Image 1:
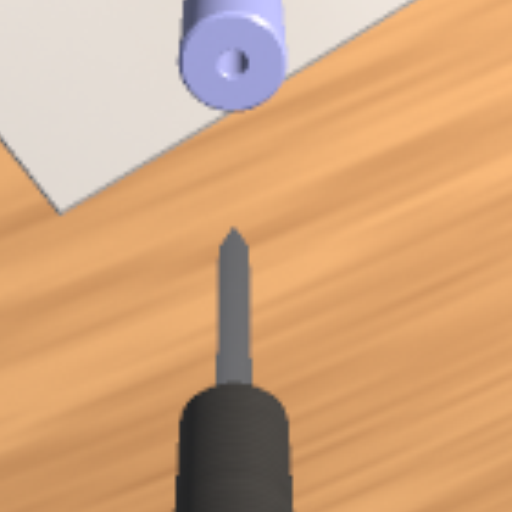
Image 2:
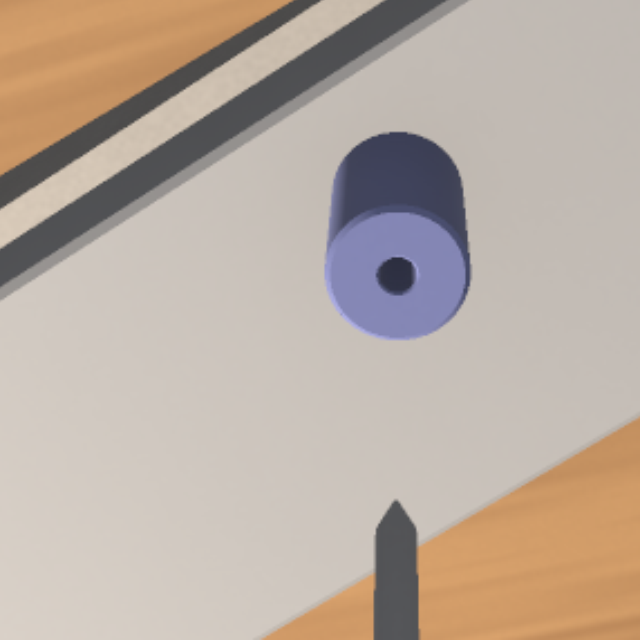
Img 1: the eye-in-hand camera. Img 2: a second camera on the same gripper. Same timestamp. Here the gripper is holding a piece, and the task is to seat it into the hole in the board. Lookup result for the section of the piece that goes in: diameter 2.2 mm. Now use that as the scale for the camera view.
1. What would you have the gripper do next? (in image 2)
It's lined up and straight, so guide it straight in.

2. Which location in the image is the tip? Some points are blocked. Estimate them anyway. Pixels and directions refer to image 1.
(233, 229)

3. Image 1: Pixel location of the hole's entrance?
(232, 63)

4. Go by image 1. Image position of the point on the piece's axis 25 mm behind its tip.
(233, 434)

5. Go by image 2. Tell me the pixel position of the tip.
(396, 502)

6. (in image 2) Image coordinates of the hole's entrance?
(397, 275)

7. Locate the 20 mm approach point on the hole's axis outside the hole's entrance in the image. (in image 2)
(398, 402)

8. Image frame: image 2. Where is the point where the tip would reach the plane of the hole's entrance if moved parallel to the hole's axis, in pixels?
(396, 275)

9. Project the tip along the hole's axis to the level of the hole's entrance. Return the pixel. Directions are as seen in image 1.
(233, 63)
